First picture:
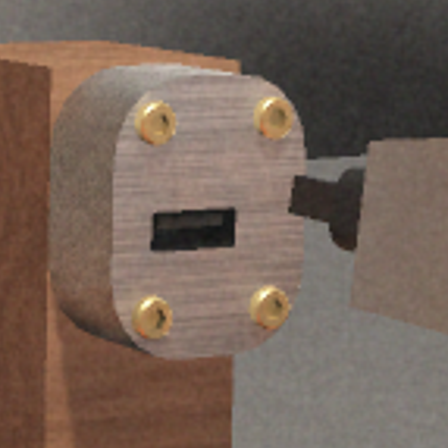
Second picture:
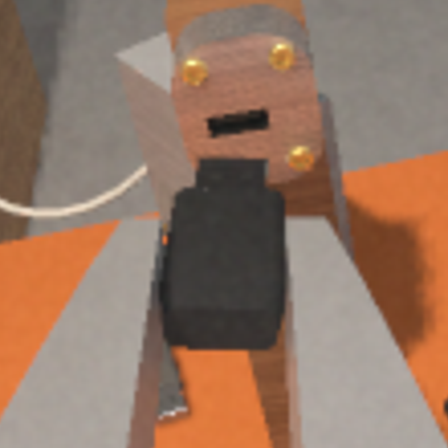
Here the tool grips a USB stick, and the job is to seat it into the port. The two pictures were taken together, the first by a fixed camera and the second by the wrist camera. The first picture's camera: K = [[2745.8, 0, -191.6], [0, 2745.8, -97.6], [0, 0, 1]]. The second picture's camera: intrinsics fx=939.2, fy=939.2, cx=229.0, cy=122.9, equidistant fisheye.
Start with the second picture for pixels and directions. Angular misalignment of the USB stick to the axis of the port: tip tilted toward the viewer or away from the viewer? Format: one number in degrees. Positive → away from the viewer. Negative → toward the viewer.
0
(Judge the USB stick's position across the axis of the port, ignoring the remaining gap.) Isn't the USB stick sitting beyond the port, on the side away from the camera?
No
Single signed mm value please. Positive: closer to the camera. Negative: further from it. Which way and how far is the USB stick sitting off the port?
7
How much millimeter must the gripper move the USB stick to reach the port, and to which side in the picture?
1 mm to the right
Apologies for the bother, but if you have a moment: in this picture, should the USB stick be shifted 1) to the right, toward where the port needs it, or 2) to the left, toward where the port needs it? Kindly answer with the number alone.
1
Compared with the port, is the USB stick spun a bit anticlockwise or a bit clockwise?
clockwise
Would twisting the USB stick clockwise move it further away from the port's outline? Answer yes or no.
Yes
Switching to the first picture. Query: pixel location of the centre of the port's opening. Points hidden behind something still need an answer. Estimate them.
[193, 229]
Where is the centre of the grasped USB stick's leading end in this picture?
[333, 200]
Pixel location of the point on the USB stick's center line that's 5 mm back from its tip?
[359, 206]
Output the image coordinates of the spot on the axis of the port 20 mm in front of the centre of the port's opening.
[293, 254]
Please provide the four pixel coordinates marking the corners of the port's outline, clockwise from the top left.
[151, 212], [236, 207], [235, 247], [150, 253]
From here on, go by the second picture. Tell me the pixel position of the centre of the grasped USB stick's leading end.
[233, 167]
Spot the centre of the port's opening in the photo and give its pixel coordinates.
[238, 123]
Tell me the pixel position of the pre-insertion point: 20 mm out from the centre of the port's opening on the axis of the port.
[239, 179]
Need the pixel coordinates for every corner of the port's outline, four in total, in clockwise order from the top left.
[205, 118], [266, 107], [270, 128], [210, 138]
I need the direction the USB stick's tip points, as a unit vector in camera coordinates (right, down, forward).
[0.05, -0.52, 0.85]
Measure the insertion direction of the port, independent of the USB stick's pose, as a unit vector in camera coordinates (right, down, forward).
[0.00, -0.51, 0.86]
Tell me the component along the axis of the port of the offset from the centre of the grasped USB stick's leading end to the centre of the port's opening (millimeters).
27
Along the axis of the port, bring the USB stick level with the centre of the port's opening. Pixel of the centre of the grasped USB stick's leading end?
[232, 92]
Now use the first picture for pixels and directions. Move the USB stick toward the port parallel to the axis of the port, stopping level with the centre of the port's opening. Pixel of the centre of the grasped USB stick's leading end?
[196, 171]
